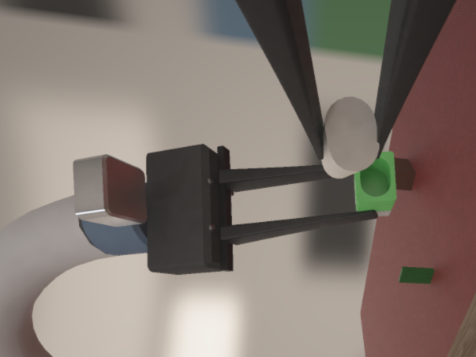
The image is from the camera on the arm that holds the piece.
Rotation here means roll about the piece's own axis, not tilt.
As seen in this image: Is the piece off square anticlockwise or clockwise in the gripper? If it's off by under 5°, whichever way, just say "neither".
Anticlockwise

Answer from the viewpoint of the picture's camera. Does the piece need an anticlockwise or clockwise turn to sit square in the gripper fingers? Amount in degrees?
11° clockwise
